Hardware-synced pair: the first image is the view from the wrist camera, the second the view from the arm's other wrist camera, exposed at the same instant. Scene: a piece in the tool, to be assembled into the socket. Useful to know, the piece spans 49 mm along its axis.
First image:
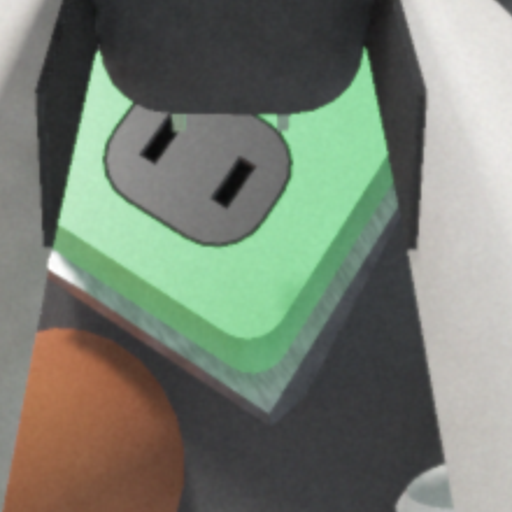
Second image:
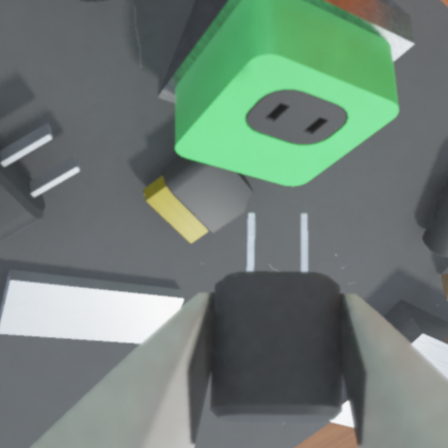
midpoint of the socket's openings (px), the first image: (197,160)
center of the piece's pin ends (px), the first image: (231,109)
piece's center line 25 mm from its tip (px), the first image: (231,15)
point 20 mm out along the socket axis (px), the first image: (187,104)
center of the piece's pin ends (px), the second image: (277,217)
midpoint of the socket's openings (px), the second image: (296,119)
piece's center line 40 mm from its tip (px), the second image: (276,378)
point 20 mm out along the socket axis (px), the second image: (300,185)
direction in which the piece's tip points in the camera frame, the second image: [0.01, -0.96, 0.29]
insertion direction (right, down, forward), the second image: [-0.04, -0.95, 0.29]
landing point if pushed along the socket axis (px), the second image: (272,106)
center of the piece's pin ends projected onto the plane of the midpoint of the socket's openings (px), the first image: (241,198)
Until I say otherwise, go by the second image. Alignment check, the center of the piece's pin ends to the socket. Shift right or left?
right
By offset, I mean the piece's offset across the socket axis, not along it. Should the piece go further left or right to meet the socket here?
right
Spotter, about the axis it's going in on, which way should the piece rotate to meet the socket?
Clockwise
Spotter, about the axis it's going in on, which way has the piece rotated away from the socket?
Counterclockwise
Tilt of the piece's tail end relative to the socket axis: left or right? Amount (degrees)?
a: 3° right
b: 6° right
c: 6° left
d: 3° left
d
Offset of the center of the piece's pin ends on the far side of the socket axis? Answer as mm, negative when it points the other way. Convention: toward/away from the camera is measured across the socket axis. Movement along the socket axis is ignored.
-6.3
